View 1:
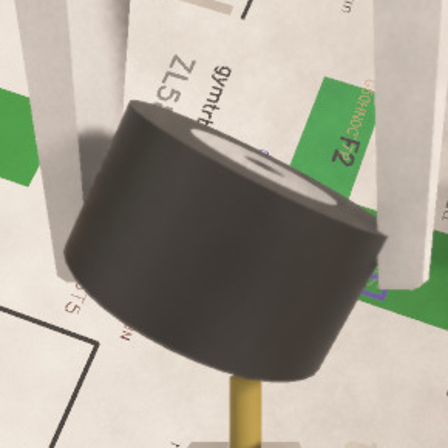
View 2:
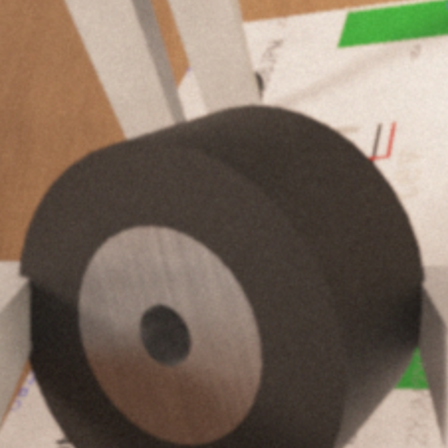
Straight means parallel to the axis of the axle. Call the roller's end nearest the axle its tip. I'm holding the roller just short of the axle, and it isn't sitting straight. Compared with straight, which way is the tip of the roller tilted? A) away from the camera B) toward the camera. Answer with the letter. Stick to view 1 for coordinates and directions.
A
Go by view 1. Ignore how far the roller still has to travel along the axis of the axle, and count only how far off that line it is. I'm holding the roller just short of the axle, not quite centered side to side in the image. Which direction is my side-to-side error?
Leftward.
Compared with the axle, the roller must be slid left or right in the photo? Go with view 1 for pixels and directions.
Right
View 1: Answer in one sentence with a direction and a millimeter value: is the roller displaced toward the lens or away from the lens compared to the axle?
It is displaced 5.2 mm toward the lens.
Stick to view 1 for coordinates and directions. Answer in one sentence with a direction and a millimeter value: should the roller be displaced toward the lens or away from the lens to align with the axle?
It should be displaced 5.2 mm away from the lens.
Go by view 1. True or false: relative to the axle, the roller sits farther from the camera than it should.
False
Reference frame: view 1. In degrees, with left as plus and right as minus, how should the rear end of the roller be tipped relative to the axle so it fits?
+26°
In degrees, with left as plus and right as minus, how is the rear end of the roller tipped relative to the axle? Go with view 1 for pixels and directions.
-26°
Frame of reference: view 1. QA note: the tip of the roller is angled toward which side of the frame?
Left
